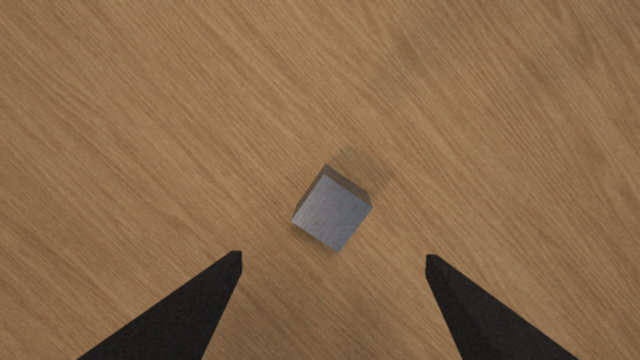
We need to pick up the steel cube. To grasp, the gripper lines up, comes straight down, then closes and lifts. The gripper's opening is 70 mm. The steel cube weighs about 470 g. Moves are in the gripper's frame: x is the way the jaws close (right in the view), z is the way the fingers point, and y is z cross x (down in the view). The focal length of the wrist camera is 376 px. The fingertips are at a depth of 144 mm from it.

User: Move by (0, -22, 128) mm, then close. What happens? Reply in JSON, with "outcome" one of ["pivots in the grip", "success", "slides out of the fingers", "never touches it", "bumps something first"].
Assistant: {"outcome": "never touches it"}

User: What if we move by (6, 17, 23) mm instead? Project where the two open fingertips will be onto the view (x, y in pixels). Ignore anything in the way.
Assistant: (269, 274) and (424, 278)

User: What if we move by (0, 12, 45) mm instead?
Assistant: (264, 243) and (402, 246)

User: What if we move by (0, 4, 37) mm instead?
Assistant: (260, 236) and (406, 239)

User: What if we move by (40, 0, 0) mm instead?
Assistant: (347, 262) and (534, 266)

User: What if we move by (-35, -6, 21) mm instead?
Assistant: (173, 226) and (332, 228)

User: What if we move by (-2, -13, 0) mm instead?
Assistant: (236, 227) and (422, 230)

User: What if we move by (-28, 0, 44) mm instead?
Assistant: (207, 221) and (347, 224)
